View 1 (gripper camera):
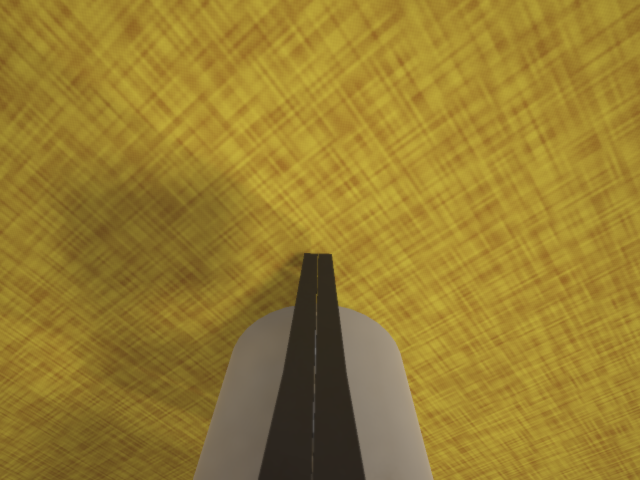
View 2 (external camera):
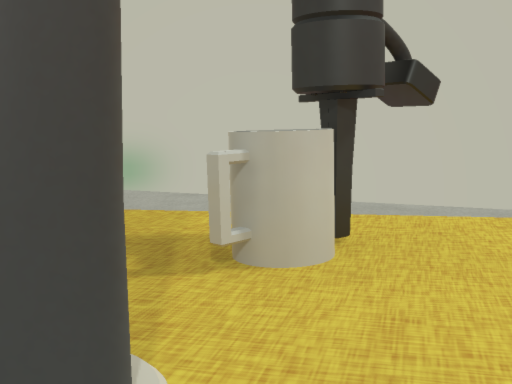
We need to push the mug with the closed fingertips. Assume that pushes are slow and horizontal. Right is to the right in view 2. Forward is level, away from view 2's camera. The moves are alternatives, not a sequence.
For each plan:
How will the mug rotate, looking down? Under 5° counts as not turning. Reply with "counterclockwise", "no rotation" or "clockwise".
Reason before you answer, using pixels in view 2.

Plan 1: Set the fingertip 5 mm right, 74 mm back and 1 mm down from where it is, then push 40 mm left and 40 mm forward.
Center of mass: [276, 202]
Path: [363, 260] to [300, 248]
Looking along the push, its line passes 15 mm right of the center of mass.
Pushing on the right turns it counterclockwise.
Answer: counterclockwise

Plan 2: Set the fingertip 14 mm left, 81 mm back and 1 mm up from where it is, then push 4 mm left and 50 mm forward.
Center of mass: [276, 202]
Path: [336, 260] to [322, 244]
Looking along the push, its line passes 35 mm right of the center of mass.
Pushing on the right turns it counterclockwise.
Answer: counterclockwise
